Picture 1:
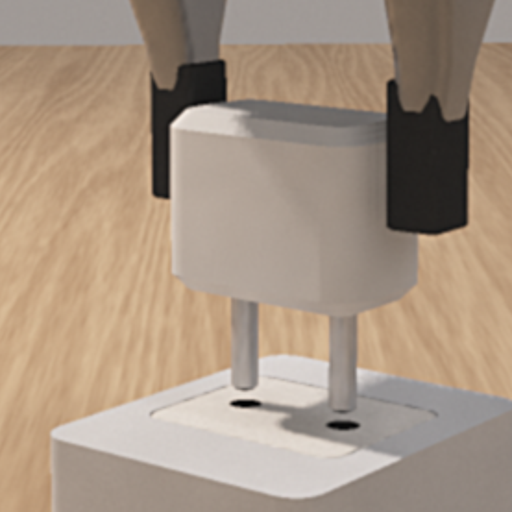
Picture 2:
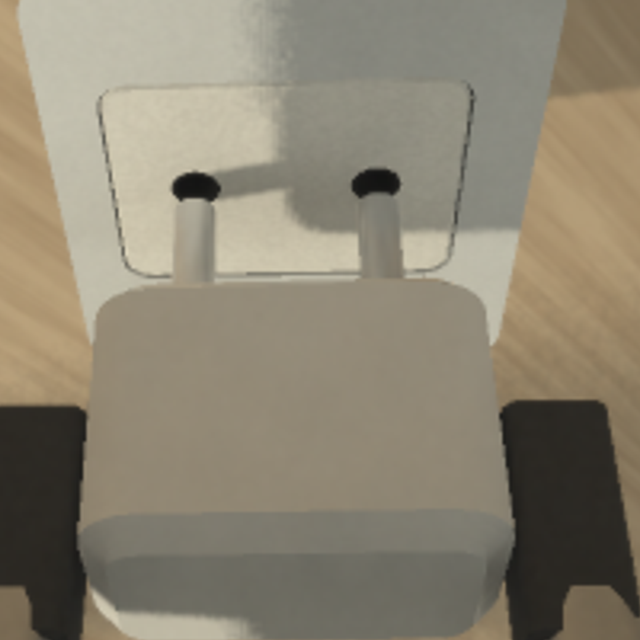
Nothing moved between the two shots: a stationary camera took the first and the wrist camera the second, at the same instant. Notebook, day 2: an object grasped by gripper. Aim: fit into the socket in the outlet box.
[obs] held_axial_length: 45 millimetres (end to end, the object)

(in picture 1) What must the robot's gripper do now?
It's lined up and straight, so slide it straight in.
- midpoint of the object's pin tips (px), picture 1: [292, 398]
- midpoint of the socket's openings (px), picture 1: [293, 414]
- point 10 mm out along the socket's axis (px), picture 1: [293, 351]
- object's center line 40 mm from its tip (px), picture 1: [293, 144]
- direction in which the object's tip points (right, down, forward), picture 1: [0.00, 0.99, 0.14]
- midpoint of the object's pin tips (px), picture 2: [285, 206]
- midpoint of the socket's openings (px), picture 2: [285, 186]
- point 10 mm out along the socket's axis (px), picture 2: [286, 260]
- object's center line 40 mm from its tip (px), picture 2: [294, 548]
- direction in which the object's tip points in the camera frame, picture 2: [0.01, -0.82, 0.57]
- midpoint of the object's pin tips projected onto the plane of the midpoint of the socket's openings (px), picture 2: [285, 187]
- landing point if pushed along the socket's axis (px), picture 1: [292, 414]
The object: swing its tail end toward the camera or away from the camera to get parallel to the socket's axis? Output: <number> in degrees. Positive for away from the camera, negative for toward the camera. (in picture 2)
0
